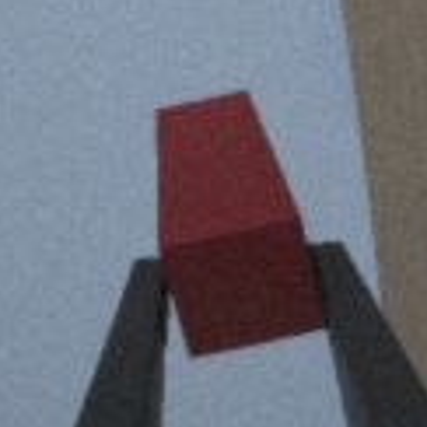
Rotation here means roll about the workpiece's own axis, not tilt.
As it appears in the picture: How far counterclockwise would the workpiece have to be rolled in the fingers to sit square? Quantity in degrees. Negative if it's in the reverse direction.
-7

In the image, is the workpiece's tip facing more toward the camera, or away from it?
Away
